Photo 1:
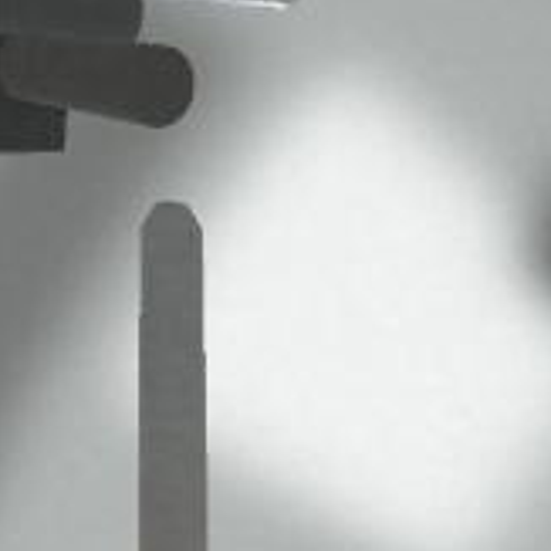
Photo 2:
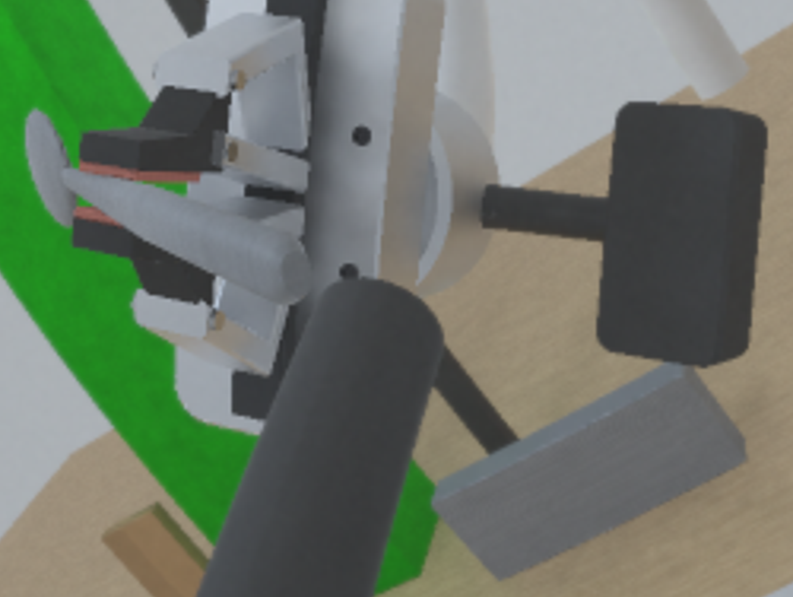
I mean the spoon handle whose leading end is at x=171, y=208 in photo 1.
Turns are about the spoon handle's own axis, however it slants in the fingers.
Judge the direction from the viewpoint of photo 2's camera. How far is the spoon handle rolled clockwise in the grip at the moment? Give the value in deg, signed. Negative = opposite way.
-21

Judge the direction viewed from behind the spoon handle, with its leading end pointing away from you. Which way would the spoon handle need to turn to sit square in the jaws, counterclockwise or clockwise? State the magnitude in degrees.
21 degrees counterclockwise
